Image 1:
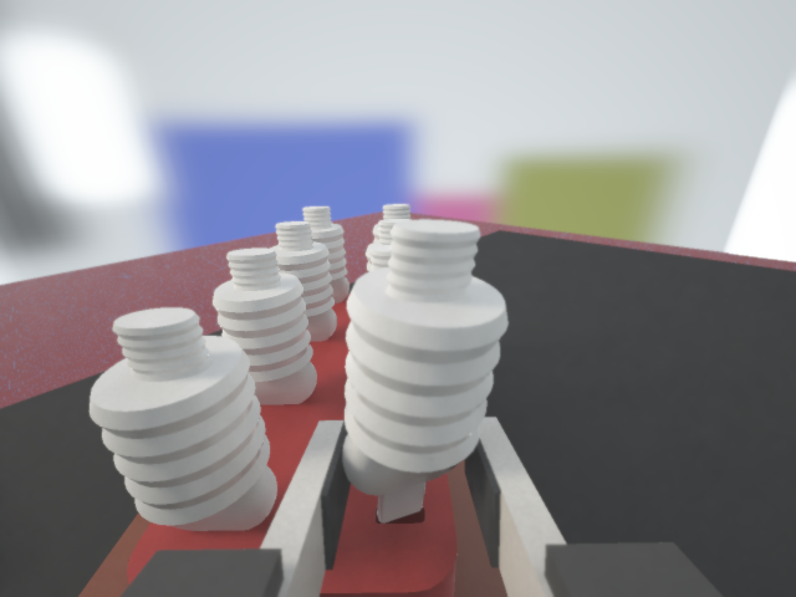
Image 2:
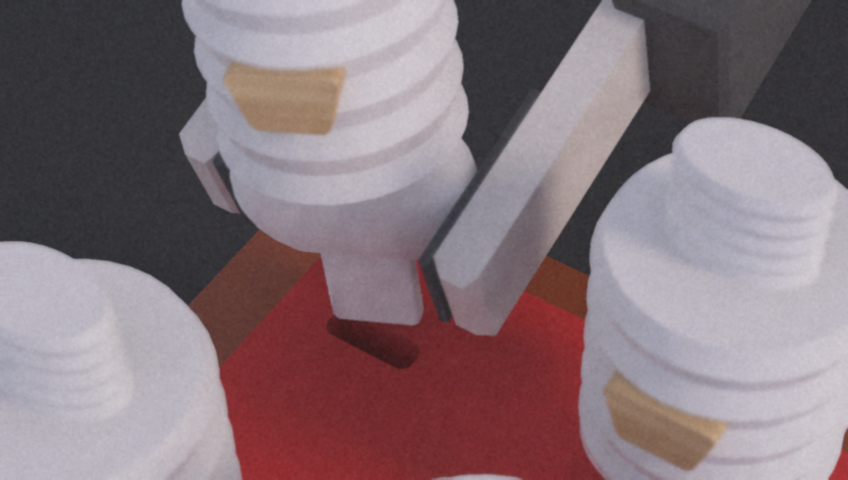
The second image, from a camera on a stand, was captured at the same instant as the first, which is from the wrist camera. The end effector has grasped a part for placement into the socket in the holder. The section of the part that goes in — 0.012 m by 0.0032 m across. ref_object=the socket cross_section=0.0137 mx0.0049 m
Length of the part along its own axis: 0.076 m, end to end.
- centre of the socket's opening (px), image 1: [399, 514]
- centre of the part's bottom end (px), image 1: [399, 511]
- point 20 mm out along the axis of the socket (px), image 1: [397, 461]
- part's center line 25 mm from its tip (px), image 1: [408, 442]
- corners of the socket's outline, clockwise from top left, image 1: [375, 506], [424, 505], [425, 523], [374, 523]
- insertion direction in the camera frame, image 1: [0.03, 0.92, 0.40]
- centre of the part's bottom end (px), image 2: [378, 313]
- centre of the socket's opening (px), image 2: [373, 338]
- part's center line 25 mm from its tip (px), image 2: [352, 174]
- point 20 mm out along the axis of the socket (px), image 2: [364, 241]
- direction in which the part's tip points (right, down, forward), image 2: [0.11, 0.71, 0.70]
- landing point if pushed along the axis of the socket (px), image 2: [380, 330]
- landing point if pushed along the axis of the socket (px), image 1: [399, 520]
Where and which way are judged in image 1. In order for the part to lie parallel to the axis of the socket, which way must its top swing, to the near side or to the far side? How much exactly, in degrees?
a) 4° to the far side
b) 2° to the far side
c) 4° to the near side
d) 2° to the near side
b
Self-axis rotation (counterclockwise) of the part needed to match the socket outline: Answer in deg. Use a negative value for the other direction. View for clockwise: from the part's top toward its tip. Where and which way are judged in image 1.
-21
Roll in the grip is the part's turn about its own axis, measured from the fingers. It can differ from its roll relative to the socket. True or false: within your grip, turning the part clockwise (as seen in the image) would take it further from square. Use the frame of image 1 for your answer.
False
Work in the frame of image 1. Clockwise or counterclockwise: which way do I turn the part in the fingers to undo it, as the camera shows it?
clockwise
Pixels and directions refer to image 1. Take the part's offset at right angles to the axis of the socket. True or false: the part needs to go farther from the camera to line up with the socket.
True
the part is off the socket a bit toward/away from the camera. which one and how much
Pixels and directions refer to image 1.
toward, 1.7 mm
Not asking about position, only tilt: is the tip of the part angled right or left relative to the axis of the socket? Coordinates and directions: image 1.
left
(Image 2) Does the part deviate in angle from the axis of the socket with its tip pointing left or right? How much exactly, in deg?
4° right
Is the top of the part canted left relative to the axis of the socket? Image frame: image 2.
yes
